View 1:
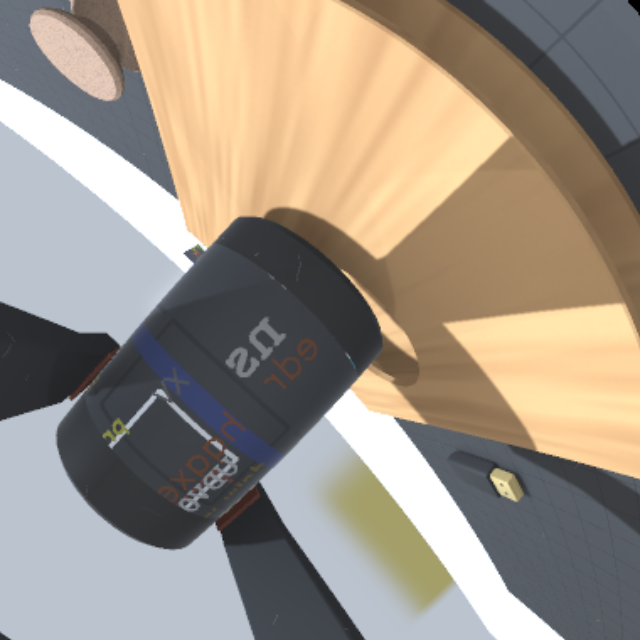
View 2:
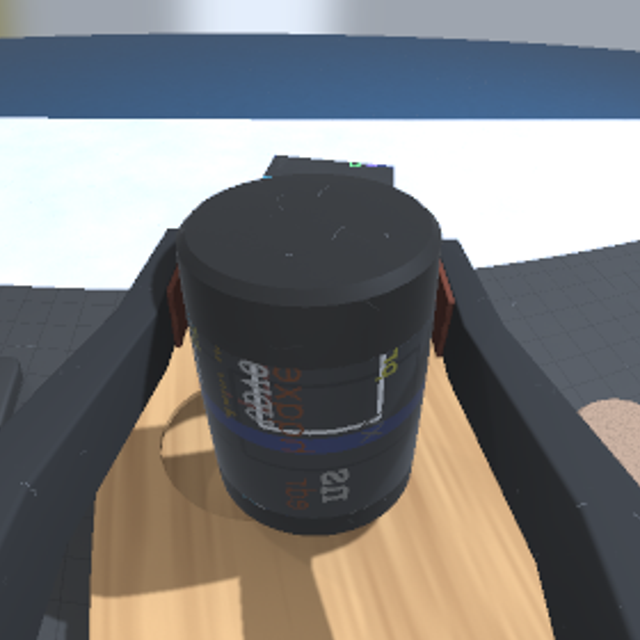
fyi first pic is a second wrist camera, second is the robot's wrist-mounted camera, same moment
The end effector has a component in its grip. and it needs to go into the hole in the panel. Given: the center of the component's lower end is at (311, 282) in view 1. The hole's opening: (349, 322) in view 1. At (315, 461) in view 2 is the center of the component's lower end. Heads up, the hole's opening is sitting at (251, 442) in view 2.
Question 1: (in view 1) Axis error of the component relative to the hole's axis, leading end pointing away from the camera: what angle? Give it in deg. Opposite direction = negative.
-5
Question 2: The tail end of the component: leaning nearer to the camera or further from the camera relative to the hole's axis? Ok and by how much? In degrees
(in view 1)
Further, 5°
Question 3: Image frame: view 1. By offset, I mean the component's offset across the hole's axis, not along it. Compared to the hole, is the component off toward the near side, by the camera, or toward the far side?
Toward the near side, 13 mm.
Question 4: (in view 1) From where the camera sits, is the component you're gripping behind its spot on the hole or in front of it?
In front
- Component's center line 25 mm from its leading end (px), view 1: (250, 349)
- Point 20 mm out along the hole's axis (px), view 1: (306, 368)
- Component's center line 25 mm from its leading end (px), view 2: (313, 403)
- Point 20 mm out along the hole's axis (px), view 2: (248, 402)
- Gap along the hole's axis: 4 mm
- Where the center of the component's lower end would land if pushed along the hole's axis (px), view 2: (315, 468)
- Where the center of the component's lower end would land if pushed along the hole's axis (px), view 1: (320, 272)
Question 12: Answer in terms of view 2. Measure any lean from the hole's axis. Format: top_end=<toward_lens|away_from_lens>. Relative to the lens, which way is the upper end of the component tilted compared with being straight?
top_end=away_from_lens
